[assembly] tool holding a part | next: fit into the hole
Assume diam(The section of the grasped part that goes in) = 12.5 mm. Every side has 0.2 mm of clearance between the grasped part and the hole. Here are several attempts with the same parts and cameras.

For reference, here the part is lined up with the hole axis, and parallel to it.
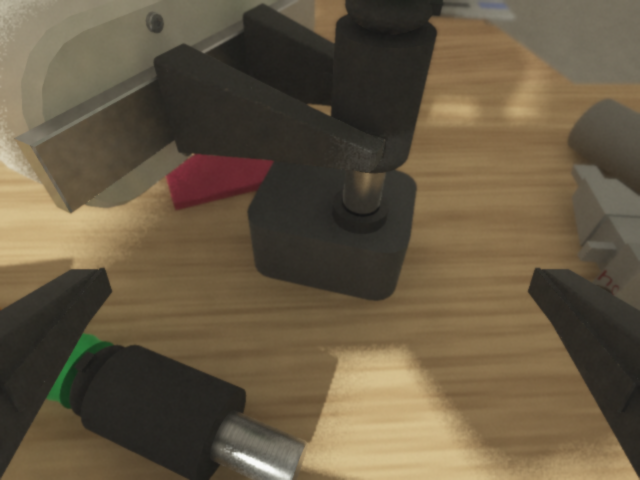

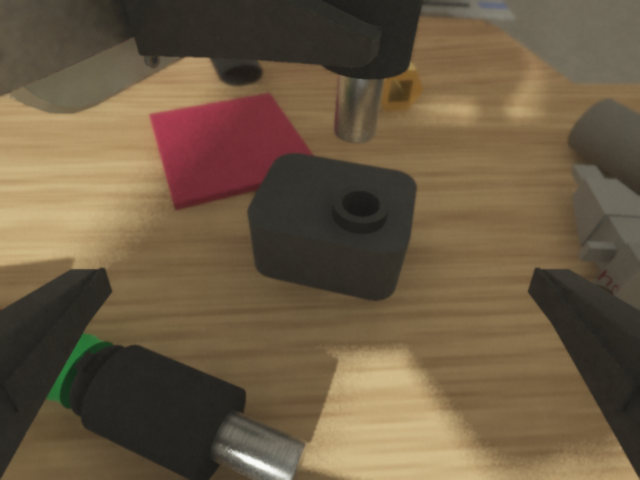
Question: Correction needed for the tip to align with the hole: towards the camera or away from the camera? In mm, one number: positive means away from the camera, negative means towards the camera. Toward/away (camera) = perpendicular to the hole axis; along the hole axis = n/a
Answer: -2
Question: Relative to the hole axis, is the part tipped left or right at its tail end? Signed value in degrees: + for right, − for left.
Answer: 0
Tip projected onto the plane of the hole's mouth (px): [347, 197]

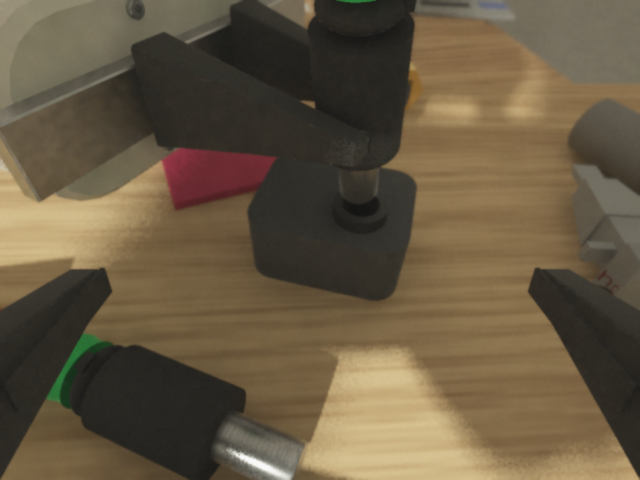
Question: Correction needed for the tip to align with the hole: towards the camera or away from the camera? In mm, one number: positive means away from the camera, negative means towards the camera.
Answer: -2
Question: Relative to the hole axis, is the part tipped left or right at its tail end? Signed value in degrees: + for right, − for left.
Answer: -5
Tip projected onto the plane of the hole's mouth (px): [357, 198]

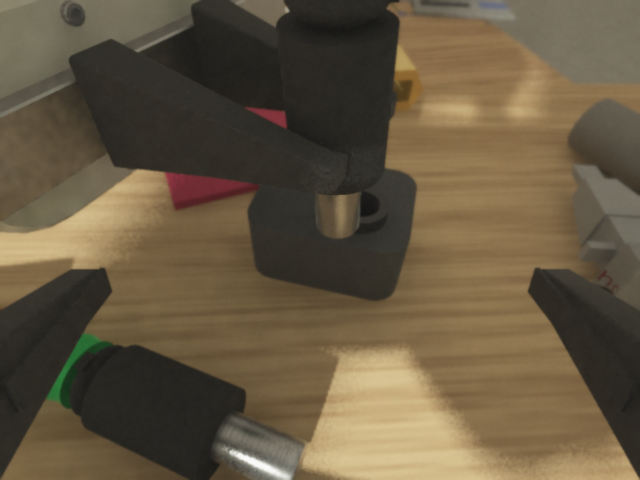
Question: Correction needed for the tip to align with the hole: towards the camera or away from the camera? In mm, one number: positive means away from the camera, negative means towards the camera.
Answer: 19
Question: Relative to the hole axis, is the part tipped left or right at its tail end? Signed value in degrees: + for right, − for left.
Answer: -4
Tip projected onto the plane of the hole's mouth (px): [336, 241]

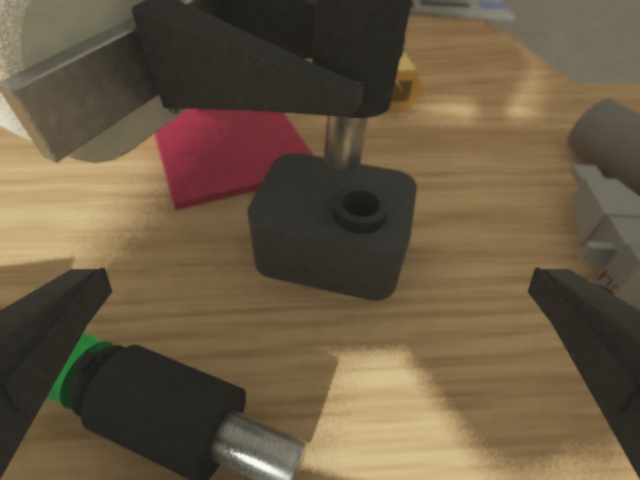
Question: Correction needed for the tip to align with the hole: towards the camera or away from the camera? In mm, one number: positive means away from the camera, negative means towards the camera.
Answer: -7
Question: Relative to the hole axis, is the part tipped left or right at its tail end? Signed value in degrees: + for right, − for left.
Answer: 2
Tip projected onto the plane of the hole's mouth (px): [339, 187]
